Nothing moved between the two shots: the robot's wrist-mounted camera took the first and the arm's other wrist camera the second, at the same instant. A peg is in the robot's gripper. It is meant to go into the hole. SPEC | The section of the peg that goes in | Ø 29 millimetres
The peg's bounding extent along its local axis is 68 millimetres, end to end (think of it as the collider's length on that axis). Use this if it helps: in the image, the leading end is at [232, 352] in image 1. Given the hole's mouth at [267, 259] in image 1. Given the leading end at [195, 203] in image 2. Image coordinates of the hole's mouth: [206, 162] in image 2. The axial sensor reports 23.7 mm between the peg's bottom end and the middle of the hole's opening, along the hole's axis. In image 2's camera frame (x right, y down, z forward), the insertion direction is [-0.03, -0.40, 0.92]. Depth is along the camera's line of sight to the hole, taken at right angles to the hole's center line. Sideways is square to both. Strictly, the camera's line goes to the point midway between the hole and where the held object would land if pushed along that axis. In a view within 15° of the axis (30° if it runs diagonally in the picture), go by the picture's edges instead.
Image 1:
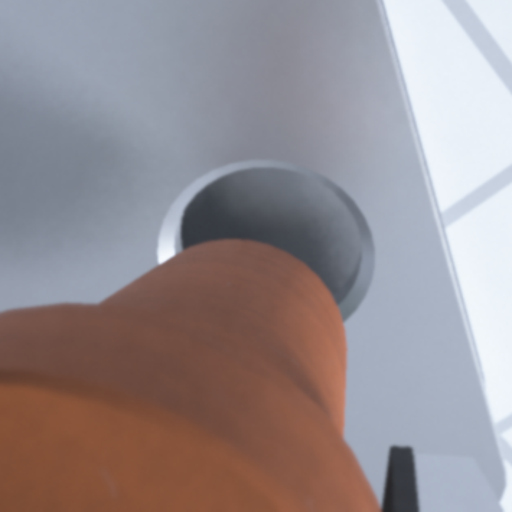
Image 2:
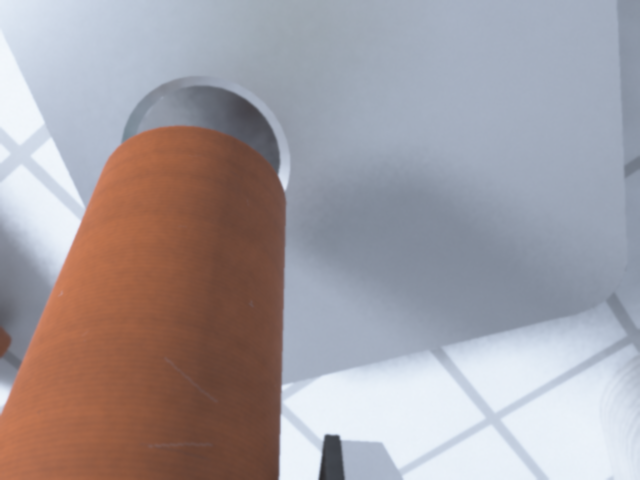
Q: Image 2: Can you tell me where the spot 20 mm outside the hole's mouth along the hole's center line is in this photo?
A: [187, 194]

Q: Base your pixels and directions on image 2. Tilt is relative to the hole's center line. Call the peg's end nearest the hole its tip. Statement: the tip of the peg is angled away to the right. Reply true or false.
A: false

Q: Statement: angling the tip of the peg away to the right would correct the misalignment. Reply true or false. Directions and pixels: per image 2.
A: true

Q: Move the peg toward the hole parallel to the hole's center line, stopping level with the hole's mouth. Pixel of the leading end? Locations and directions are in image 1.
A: [254, 258]

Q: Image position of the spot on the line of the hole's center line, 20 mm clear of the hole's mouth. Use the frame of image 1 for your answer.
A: [252, 336]

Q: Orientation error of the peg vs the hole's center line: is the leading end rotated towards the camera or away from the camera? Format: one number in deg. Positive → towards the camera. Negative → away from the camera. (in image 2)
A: +19

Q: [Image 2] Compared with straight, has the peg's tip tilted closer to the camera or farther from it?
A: Closer to the camera.

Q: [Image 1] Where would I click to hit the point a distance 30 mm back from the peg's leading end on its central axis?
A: [180, 445]

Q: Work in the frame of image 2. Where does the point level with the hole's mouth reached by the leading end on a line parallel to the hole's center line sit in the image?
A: [216, 163]

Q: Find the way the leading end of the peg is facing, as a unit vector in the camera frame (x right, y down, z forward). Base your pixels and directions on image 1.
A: [-0.04, -0.03, 1.00]

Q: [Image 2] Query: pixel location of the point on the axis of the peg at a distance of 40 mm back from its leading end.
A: [145, 448]

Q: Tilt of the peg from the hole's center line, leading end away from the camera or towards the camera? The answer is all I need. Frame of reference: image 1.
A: Away

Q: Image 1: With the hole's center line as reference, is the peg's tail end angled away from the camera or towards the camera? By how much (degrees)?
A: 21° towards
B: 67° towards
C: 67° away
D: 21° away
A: A

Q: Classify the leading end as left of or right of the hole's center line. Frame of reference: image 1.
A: Left
